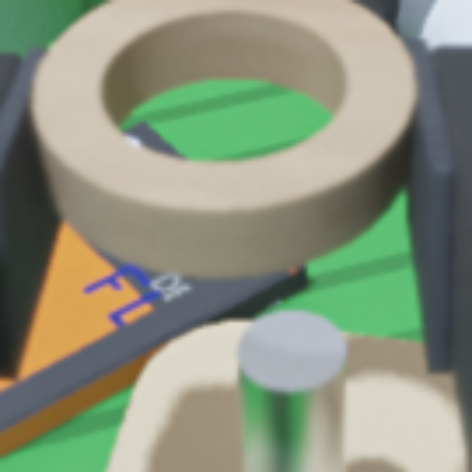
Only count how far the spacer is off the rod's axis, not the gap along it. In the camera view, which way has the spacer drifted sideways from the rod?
To the left

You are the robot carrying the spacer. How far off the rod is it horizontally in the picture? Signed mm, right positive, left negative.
-4 mm

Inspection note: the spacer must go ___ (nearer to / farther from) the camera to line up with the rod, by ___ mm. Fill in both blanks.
Farther from, 1 mm

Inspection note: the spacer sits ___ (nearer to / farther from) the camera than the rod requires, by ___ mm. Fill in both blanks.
Nearer to, 1 mm

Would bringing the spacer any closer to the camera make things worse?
Yes
